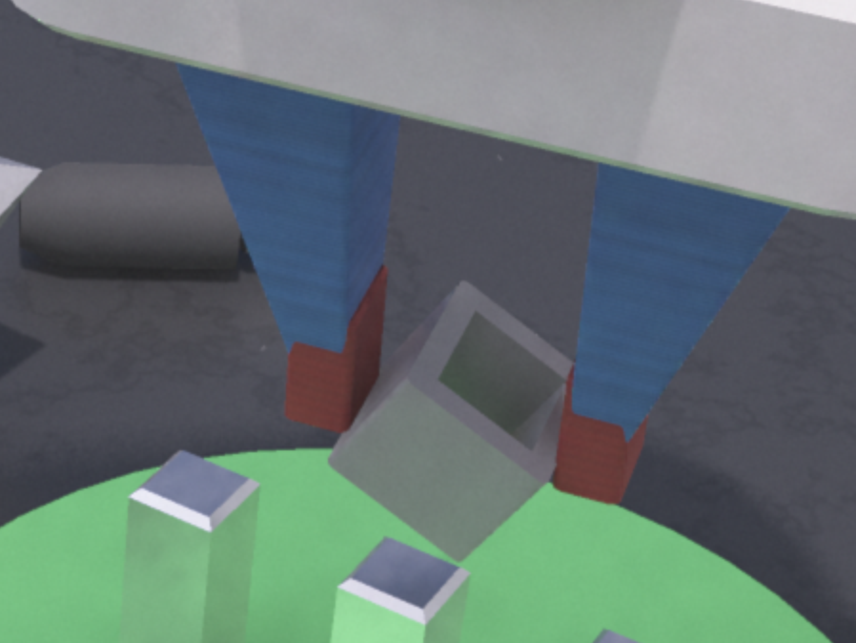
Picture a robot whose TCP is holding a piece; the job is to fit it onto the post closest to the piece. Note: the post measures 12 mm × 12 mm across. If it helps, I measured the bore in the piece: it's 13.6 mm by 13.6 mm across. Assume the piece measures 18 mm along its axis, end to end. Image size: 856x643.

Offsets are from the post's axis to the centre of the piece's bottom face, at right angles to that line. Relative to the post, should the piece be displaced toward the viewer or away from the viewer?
Toward the viewer
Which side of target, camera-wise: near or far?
Far.
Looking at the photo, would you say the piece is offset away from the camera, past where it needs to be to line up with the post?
Yes
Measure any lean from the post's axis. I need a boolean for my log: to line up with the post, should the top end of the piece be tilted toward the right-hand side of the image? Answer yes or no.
no
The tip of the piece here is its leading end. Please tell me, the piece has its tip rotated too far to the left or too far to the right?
Too far to the left.
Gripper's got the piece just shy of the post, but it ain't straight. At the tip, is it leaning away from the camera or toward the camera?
Away
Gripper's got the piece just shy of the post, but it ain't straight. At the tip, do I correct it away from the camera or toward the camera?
Toward
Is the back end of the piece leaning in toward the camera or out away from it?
toward
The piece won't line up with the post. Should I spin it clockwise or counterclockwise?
Spin it 10° clockwise.
